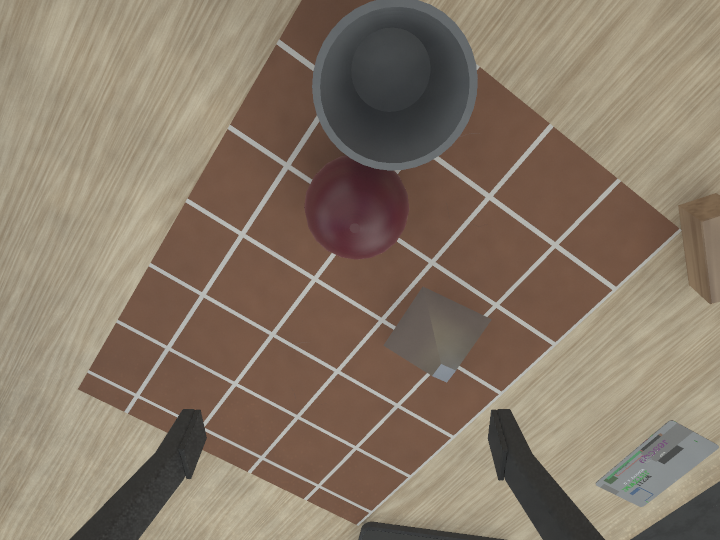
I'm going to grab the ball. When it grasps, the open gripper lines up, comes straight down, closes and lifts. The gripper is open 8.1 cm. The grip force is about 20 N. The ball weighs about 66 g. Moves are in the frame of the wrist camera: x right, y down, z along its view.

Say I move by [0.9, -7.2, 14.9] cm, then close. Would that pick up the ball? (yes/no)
yes

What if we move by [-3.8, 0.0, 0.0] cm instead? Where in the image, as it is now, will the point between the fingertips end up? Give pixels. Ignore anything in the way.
[212, 423]

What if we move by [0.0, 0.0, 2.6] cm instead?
[347, 400]

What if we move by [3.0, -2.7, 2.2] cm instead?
[438, 320]

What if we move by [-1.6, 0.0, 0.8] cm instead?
[291, 416]

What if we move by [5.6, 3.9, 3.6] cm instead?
[507, 502]

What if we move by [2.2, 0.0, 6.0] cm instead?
[404, 379]

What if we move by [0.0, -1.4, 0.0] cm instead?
[345, 373]

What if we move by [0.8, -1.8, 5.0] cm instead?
[370, 338]
